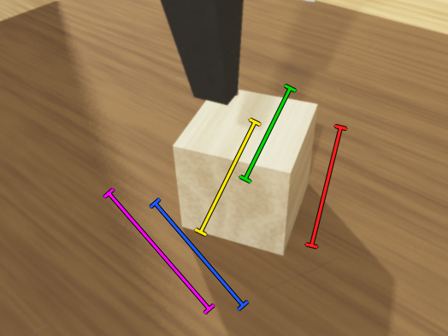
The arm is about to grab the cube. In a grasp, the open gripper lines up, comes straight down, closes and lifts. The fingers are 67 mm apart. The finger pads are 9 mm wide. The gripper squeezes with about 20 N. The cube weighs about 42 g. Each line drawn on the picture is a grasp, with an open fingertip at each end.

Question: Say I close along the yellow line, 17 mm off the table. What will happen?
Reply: It's held firmly, and lifts cleanly.
